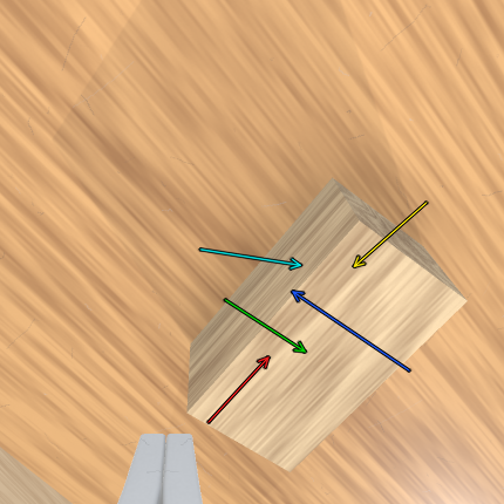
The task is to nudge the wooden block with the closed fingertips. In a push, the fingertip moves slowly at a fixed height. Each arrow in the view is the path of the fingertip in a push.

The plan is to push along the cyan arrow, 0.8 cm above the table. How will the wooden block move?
It slides, and turns clockwise by about 25° (seen from above).
